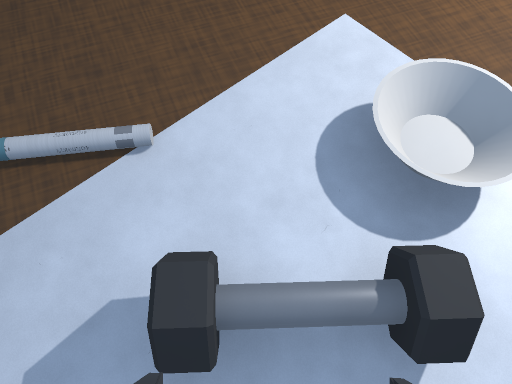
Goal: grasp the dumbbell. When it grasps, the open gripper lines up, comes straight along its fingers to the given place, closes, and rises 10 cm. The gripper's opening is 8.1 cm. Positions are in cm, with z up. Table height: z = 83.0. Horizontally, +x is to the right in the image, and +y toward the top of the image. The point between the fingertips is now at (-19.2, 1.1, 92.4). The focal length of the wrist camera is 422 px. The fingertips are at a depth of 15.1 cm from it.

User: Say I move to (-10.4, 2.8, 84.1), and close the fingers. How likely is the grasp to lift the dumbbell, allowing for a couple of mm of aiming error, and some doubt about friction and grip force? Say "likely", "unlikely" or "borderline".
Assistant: unlikely
